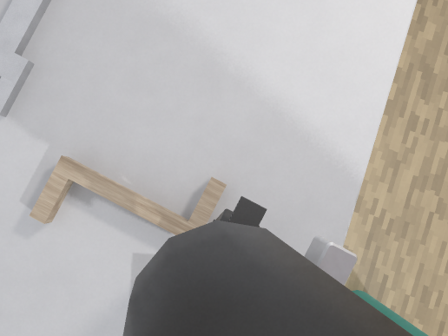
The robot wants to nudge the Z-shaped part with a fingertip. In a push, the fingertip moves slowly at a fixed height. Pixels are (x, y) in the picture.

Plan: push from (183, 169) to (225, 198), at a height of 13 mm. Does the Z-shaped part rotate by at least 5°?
Yes
